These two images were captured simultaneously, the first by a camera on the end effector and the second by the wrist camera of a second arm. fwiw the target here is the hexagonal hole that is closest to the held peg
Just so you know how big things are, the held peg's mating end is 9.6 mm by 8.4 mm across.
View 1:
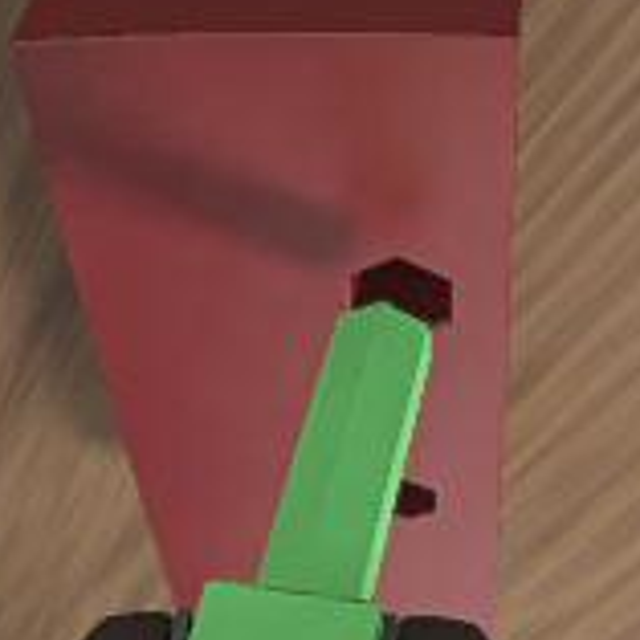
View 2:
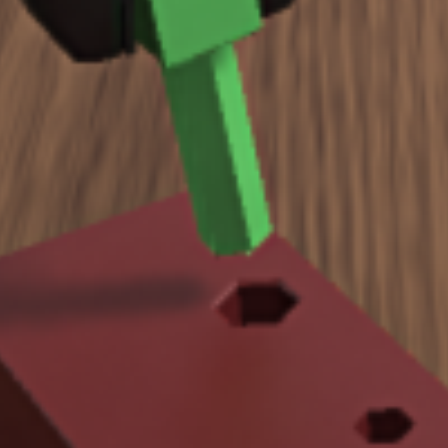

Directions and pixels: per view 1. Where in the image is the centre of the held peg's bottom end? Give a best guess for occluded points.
[385, 335]
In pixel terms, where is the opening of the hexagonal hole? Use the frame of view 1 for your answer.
[398, 301]
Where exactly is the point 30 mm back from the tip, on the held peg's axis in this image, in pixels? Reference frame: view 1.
[311, 604]
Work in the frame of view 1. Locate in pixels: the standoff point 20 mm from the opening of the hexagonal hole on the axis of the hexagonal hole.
[378, 457]
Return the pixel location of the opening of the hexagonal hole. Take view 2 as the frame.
[256, 302]
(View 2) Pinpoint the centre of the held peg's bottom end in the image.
[236, 237]
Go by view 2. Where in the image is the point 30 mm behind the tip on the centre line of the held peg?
[195, 49]
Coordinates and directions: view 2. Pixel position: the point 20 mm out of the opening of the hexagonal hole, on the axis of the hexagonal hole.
[245, 176]
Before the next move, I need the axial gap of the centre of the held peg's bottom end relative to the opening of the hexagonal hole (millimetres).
9 mm
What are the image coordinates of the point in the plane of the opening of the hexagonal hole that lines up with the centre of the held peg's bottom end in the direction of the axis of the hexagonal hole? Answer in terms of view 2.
[241, 289]
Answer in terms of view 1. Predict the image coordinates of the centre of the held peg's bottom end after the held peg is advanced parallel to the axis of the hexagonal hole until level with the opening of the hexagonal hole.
[394, 272]
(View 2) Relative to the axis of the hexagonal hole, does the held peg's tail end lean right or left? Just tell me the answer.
Left
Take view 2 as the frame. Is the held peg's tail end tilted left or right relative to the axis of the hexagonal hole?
Left
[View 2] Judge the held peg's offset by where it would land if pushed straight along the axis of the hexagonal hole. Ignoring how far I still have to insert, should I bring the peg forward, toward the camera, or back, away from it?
I should bring it forward.
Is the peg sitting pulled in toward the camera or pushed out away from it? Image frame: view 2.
Pushed out away from the camera, 3 mm.
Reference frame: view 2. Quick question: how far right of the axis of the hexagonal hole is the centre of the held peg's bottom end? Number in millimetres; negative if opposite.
-2
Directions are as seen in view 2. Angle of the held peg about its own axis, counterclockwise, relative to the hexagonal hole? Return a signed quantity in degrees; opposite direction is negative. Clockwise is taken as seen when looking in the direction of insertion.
0
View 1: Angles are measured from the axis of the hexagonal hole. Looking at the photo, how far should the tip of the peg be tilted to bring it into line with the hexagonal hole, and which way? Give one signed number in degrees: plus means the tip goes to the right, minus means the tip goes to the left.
-6°
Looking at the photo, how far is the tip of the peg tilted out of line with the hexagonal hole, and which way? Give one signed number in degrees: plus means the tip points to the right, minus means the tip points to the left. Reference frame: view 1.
6°
